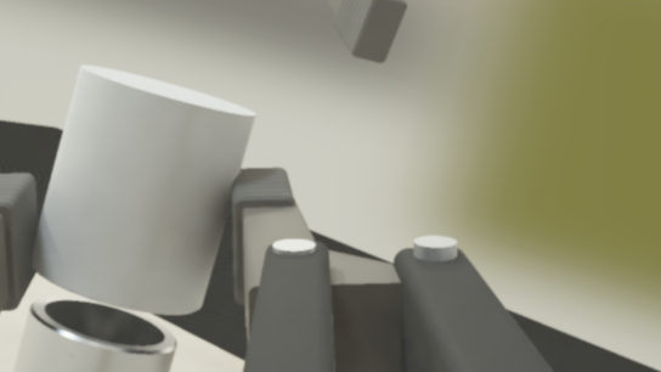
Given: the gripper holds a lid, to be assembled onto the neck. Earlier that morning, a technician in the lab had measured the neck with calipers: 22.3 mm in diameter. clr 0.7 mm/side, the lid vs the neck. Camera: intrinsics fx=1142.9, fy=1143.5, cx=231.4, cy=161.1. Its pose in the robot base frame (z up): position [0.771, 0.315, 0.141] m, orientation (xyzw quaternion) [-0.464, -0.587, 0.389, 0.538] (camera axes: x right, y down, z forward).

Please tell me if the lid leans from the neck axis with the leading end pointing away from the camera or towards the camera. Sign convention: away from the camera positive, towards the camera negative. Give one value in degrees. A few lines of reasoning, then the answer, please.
If it were straight, the lid would be seen about 76° from end-on
It's seen about 76° from end-on
Its top leans 76 - 76 = 0°
Answer: 0
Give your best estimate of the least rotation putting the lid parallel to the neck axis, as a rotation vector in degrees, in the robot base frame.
[0, 0, 0]
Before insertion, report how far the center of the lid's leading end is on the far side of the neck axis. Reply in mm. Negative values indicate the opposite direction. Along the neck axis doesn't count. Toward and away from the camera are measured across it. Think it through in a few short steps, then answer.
Leading end at (116, 283), neck at (105, 322)
Gap along the axis ≈ 5.5 mm
Pushed straight on, it lands at (106, 318)
Its miss has a component of 4.4 px away from the camera
Scale that way ≈ 1.89 px/mm
Offset = 4.4 / 1.89 = 2.3 mm
Answer: 2.3
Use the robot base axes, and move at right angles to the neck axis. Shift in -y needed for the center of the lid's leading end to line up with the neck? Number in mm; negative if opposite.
0.0
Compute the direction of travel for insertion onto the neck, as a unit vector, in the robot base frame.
[0.00, 0.00, -1.00]
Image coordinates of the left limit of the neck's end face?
(34, 303)
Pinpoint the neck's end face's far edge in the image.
(110, 303)
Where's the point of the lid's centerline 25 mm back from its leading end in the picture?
(160, 121)
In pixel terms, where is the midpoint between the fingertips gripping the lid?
(135, 219)
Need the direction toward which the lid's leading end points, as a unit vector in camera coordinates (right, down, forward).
[-0.27, 0.96, 0.12]
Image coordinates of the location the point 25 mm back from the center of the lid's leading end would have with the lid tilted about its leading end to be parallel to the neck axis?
(160, 121)
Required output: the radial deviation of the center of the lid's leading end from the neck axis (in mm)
2.3 mm
